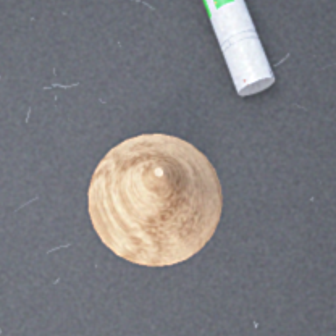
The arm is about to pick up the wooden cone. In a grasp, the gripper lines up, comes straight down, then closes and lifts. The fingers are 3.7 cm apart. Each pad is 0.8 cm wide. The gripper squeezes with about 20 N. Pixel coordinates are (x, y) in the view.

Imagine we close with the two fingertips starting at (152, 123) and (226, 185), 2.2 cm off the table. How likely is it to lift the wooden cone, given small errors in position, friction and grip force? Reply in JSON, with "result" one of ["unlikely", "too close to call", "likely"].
{"result": "unlikely"}
